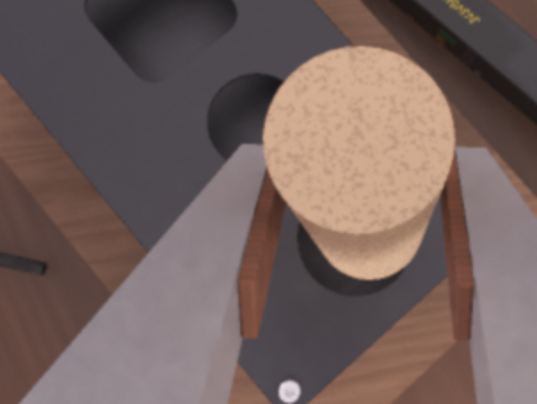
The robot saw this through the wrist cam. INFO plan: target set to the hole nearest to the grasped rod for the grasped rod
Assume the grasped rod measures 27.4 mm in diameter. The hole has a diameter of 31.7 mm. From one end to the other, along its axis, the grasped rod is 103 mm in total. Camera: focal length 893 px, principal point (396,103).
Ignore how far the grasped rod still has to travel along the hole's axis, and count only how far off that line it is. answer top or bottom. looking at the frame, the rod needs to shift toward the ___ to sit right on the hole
bottom
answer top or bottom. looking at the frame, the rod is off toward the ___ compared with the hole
top
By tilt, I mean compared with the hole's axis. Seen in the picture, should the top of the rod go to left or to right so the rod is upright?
right
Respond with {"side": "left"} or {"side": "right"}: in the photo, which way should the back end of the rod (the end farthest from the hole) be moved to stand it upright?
{"side": "right"}
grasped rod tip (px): (369,224)
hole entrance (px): (355,236)
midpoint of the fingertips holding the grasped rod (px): (364,166)
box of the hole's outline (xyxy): [297, 178, 414, 296]
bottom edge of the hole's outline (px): (355,296)
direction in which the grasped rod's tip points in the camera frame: [-0.01, 0.25, 0.97]
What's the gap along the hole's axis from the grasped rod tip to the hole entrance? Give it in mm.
Unclear from nearly end-on: roughly 10 to 35 mm. A look from the side would help.
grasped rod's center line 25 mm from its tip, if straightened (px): (375,214)
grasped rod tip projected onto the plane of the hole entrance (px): (366,229)
